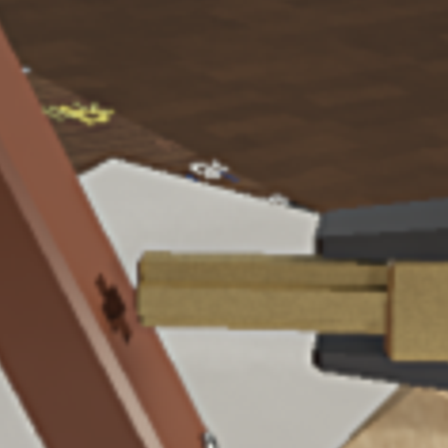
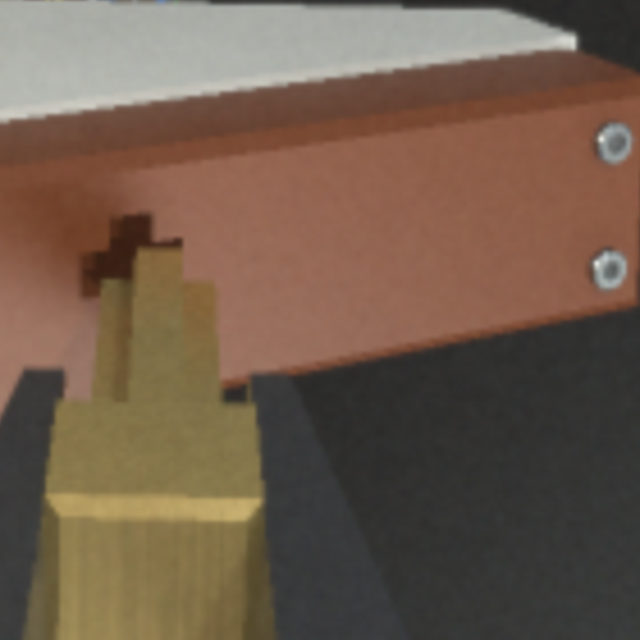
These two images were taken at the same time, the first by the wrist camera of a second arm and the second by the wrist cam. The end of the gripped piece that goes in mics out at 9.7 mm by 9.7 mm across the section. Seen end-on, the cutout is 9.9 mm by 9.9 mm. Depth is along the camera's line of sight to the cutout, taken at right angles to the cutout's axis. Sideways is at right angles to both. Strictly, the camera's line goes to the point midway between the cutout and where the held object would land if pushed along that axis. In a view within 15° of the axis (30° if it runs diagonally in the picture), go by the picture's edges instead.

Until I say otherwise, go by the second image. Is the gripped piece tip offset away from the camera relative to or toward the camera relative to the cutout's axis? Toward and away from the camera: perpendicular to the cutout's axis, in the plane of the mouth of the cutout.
Away
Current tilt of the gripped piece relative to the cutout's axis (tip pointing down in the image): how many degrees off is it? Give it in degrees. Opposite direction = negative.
-18
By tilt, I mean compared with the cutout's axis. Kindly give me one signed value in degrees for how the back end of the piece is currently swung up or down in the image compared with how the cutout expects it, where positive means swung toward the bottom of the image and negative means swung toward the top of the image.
+18°
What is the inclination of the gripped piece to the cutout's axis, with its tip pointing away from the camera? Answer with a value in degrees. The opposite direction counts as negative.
18
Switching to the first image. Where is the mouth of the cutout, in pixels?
(113, 308)
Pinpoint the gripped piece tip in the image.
(139, 288)
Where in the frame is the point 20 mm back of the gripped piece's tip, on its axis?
(284, 292)
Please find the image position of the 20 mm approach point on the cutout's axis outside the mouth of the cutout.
(244, 253)
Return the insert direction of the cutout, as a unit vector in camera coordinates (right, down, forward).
[-0.86, 0.33, 0.39]
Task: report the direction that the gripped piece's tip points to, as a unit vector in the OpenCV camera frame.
[-0.98, -0.04, 0.21]
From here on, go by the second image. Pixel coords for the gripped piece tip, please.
(158, 299)
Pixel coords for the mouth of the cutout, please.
(132, 268)
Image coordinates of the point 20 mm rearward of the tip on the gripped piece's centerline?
(156, 399)
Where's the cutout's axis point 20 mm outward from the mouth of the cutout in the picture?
(235, 347)
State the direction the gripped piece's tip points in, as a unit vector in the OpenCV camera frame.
[0.00, -0.24, 0.97]
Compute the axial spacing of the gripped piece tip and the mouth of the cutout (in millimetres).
4.0
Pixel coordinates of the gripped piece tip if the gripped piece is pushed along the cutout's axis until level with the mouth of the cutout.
(139, 285)
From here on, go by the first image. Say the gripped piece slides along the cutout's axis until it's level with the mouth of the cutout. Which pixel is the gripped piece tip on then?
(113, 299)
